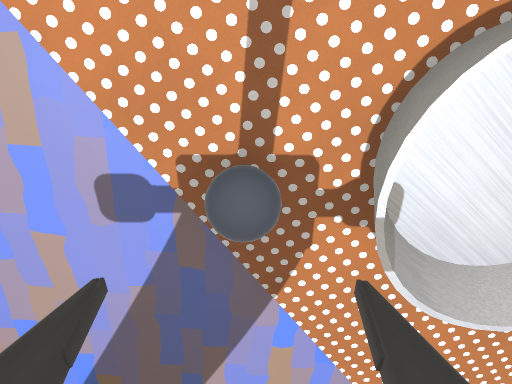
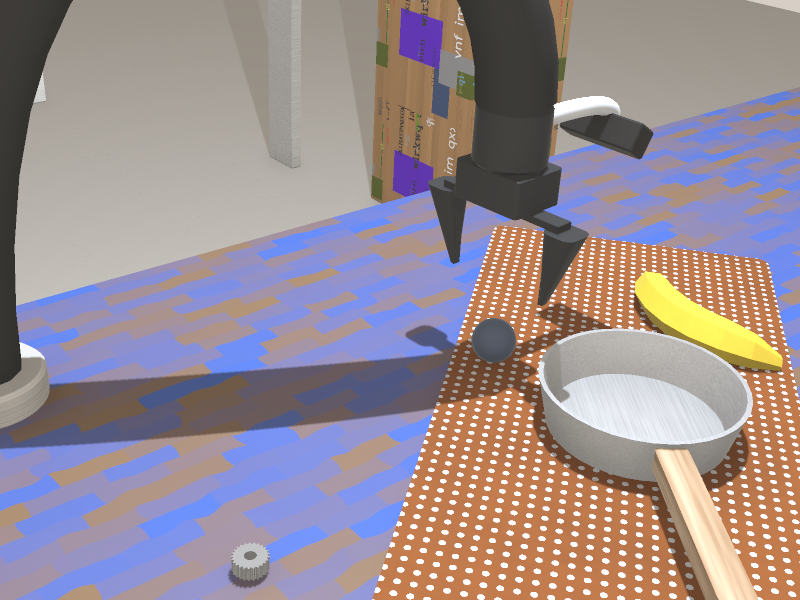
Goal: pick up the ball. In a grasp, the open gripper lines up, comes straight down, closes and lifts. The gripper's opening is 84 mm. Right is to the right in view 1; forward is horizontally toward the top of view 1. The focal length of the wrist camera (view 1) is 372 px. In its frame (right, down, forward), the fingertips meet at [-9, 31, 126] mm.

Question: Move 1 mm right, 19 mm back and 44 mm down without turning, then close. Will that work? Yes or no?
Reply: No

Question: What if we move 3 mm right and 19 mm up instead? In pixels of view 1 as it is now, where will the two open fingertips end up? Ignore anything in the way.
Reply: [94, 331] and [380, 334]

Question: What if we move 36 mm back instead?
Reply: [126, 351] and [342, 353]

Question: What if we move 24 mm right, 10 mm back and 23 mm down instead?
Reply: [190, 261] and [398, 262]

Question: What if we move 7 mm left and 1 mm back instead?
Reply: [87, 286] and [334, 288]

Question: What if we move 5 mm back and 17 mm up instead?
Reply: [90, 335] and [364, 338]

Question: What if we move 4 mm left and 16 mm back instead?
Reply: [104, 315] and [337, 317]
